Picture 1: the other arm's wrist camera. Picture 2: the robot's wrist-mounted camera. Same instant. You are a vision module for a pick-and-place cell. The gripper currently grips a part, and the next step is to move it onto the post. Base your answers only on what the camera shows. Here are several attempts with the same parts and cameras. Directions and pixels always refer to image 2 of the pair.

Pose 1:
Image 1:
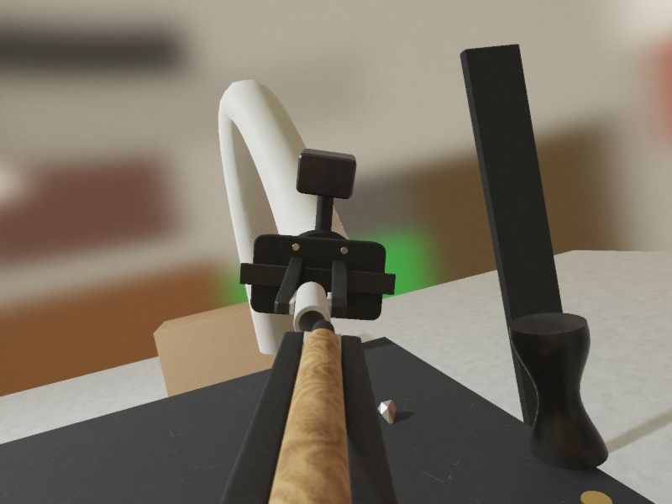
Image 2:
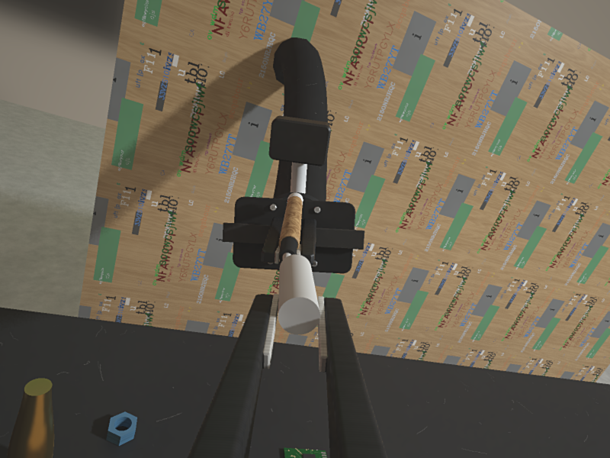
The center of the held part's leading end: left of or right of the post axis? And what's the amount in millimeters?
Right, 4 mm
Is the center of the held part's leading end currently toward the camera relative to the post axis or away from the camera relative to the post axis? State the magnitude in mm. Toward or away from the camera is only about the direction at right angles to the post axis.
0 mm
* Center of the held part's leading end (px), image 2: (295, 269)
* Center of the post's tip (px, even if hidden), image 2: (285, 266)
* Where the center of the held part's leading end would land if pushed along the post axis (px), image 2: (295, 268)

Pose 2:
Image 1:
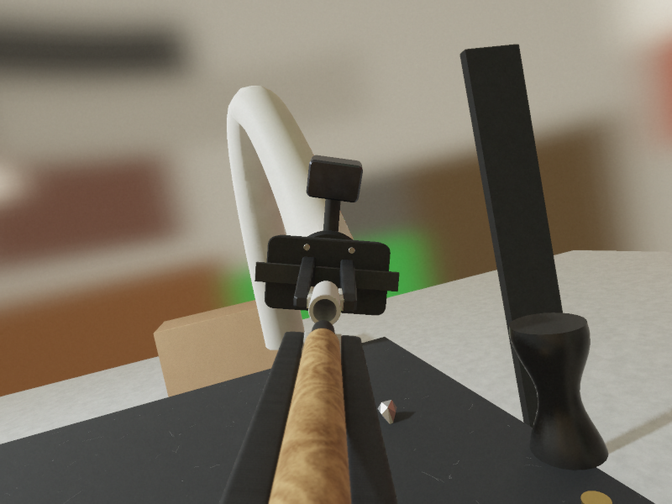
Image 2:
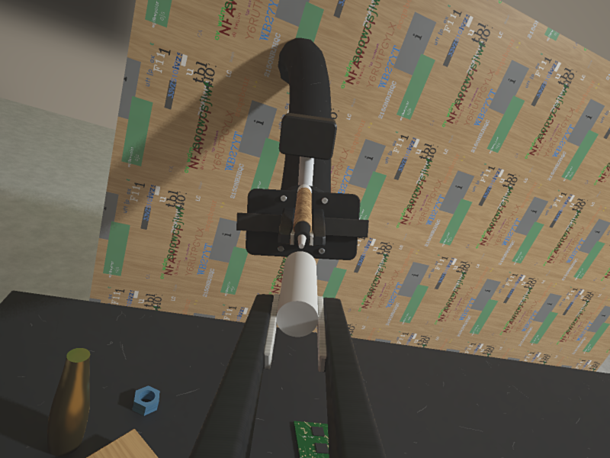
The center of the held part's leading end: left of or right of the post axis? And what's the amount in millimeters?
0 mm
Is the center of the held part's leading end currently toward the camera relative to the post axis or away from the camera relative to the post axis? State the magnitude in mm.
0 mm
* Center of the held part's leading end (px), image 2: (300, 265)
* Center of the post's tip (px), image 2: (301, 246)
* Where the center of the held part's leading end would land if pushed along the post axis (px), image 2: (301, 246)

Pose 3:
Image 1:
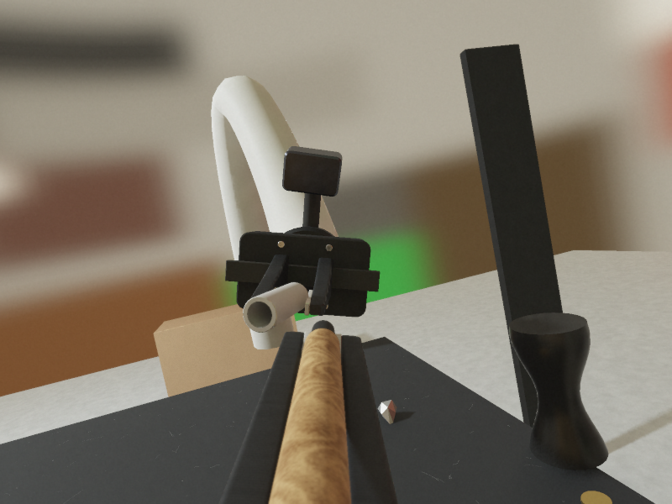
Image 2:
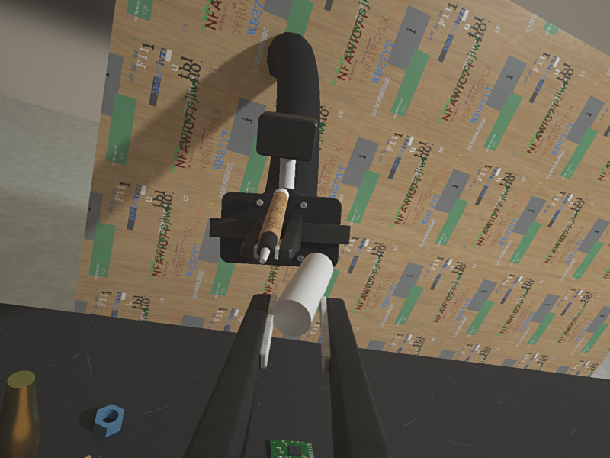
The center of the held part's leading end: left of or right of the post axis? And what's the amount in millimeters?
Right, 25 mm
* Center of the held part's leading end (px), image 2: (317, 267)
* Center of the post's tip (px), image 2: (262, 261)
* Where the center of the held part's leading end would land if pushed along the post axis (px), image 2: (317, 263)

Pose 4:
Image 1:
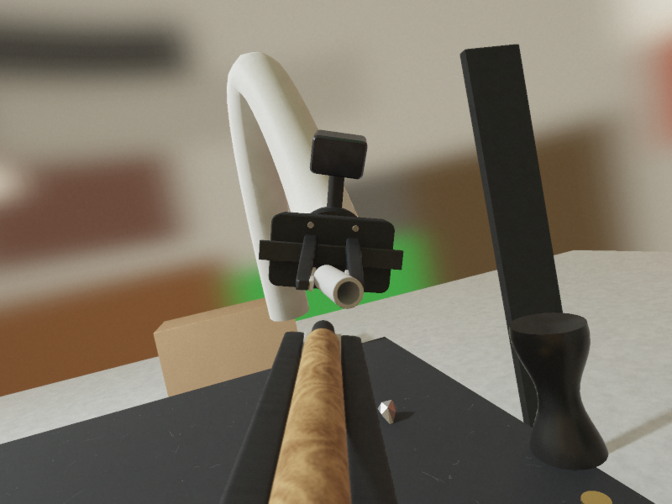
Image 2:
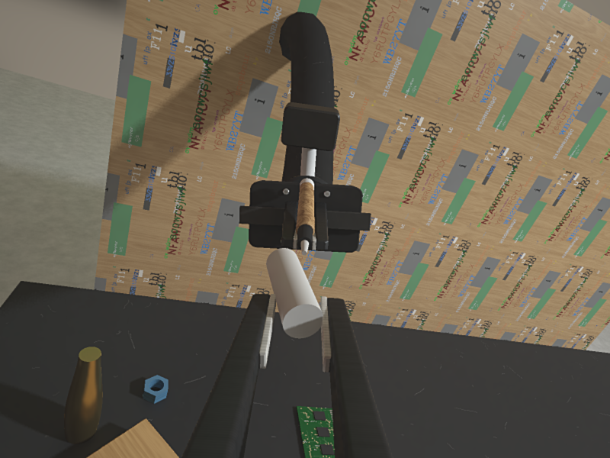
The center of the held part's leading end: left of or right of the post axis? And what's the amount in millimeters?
Left, 10 mm
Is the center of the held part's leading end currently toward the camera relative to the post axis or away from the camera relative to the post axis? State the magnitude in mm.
Toward, 8 mm
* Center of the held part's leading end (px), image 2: (282, 262)
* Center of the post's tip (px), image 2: (304, 253)
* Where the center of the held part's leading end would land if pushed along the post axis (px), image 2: (285, 237)

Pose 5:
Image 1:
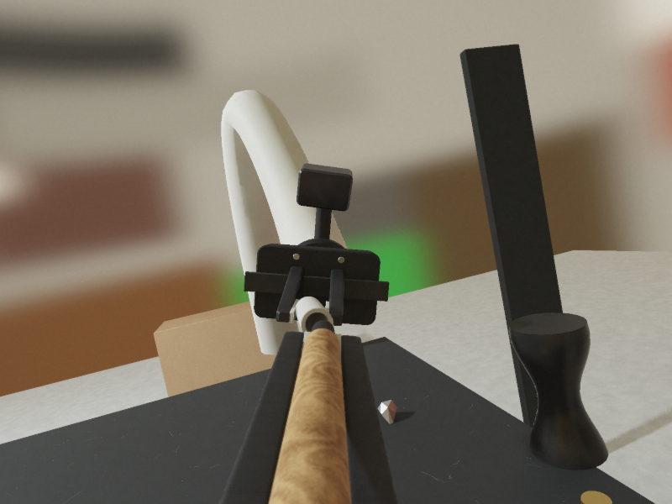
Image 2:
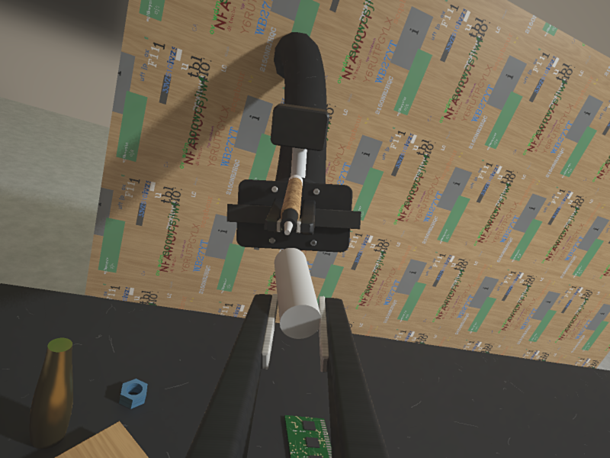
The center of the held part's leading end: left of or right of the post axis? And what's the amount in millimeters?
Right, 3 mm
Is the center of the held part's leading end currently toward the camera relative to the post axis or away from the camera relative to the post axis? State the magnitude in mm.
Away, 6 mm
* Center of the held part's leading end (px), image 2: (290, 261)
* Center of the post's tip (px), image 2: (287, 232)
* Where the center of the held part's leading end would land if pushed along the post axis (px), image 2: (292, 243)

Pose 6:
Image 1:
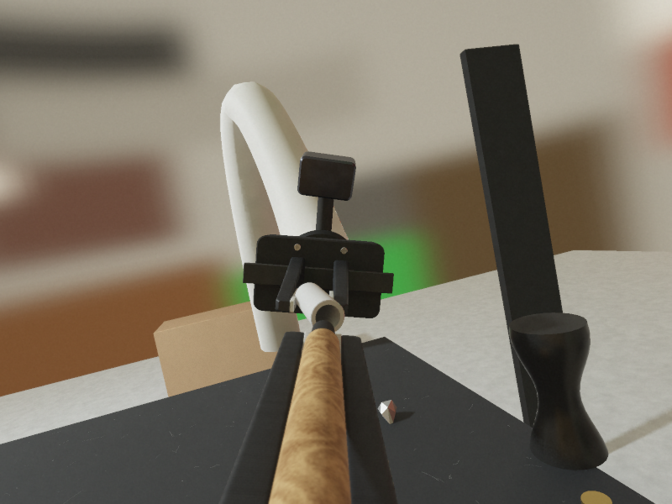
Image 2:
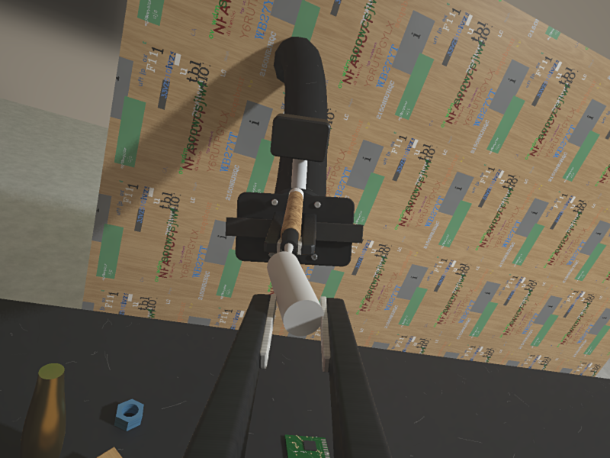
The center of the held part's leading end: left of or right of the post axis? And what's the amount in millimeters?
Left, 1 mm
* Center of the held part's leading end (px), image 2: (282, 266)
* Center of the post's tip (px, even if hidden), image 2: (287, 256)
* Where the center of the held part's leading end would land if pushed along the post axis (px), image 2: (284, 255)
